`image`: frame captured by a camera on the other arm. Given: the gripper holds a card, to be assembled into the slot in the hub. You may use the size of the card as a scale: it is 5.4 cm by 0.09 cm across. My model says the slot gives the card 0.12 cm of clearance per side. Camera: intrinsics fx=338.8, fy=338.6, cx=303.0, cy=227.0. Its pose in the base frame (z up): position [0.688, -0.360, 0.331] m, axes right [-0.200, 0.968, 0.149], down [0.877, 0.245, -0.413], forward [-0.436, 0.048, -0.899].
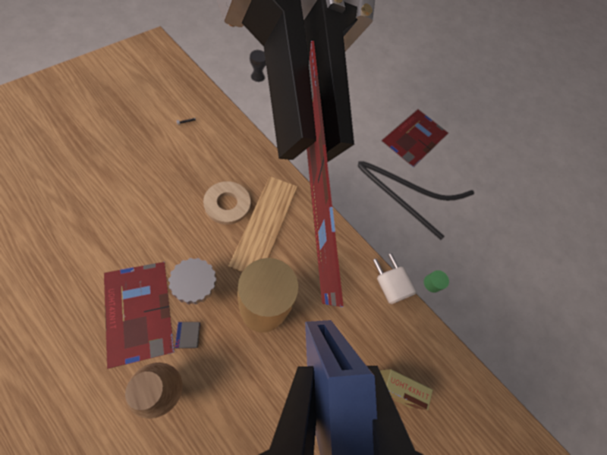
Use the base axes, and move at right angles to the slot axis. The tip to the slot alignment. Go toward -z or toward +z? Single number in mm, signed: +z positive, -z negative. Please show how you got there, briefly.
Move to the right ≈ -0.5 mm, along [-0.22, 0.95, 0.23]
Move further from the camera ≈ 3.0 mm, along [-0.40, 0.13, -0.91]
z: -0.5 × 0.23 + 3.0 × -0.91 = -2.8 mm
=> -2.8
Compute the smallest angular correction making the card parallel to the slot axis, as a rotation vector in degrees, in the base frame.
[-3, 8, -1]
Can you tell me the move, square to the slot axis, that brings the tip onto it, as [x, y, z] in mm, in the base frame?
[-1.1, -0.1, -2.8]
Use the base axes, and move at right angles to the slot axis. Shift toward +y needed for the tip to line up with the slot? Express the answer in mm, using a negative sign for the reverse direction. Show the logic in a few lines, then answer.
Move to the right ≈ -0.5 mm, along [-0.22, 0.95, 0.23]
Move further from the camera ≈ 3.0 mm, along [-0.40, 0.13, -0.91]
y: -0.5 × 0.95 + 3.0 × 0.13 = -0.1 mm
=> -0.1
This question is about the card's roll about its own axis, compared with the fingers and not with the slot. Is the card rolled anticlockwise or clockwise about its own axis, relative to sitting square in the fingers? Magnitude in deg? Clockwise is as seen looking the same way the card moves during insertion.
26° clockwise
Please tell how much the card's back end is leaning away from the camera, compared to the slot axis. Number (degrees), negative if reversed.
8
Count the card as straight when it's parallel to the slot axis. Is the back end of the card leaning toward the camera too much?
No
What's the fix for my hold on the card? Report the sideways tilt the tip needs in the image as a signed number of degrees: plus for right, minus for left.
-3°
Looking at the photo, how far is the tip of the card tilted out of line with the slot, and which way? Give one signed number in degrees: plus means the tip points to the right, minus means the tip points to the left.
3°
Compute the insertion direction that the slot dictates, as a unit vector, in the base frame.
[0.89, 0.29, -0.35]
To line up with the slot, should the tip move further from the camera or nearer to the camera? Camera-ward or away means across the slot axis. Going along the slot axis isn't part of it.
Further
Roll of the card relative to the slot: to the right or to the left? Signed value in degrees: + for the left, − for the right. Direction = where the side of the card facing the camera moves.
2
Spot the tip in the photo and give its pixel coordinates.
[330, 305]
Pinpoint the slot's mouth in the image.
[331, 342]
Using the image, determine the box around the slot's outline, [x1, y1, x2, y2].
[317, 324, 353, 370]
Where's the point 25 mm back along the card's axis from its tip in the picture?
[323, 236]
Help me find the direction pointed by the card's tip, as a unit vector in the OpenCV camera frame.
[0.09, 0.98, -0.20]
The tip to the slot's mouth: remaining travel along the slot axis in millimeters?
13.8 mm
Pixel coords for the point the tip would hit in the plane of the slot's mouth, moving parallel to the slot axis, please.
[332, 344]
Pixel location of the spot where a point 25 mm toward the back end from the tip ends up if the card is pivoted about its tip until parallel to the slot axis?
[326, 235]
